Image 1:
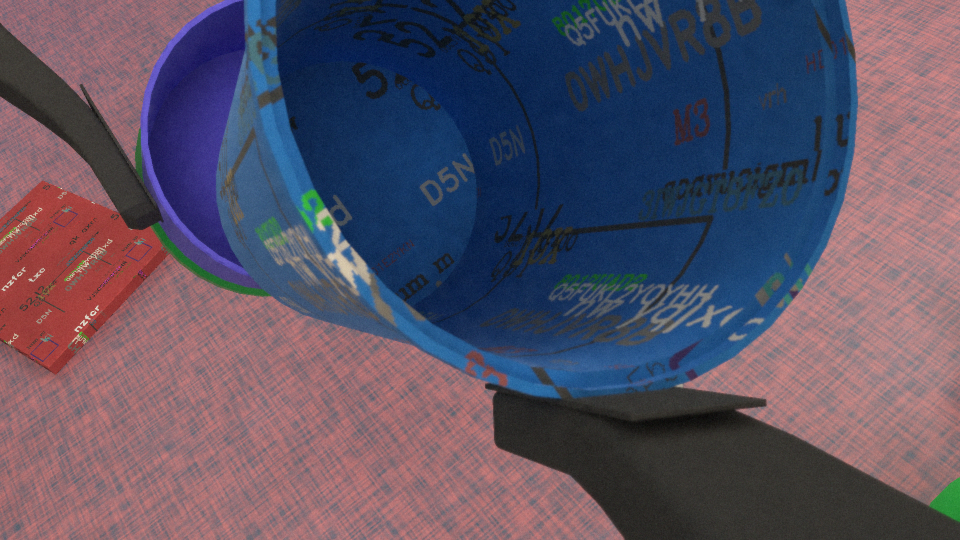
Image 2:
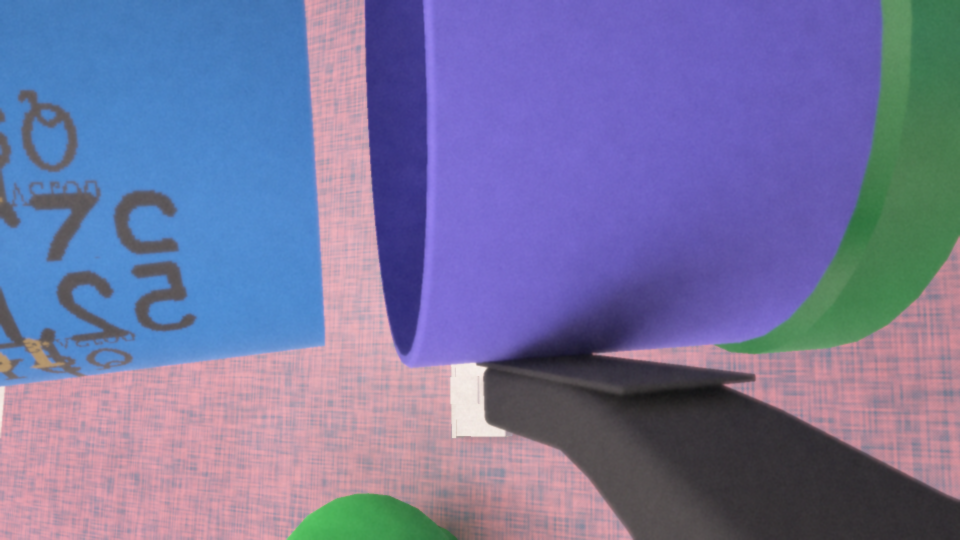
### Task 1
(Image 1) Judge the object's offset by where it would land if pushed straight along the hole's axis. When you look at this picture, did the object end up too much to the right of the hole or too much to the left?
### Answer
right

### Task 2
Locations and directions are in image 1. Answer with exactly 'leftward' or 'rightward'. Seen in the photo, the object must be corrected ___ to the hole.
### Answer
leftward

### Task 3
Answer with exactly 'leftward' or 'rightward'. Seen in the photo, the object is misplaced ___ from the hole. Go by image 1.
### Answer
rightward

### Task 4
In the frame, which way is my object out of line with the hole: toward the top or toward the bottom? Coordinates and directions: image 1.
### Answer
bottom

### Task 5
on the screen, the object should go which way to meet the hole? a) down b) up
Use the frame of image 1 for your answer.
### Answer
b
